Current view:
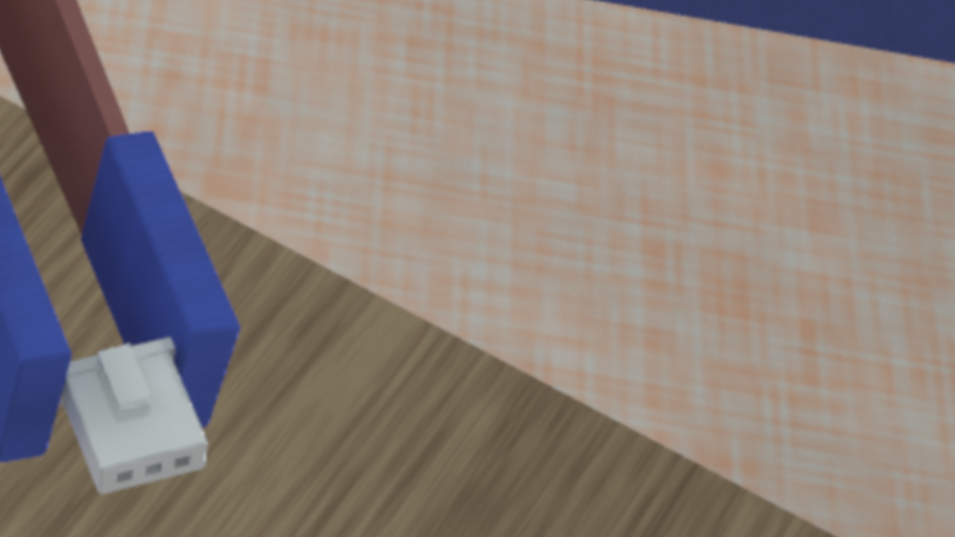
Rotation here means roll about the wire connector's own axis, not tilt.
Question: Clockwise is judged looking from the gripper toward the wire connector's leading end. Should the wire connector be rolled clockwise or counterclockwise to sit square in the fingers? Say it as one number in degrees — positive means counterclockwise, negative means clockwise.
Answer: 7.7
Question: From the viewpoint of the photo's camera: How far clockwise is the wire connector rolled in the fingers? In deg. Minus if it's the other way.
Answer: -7.7
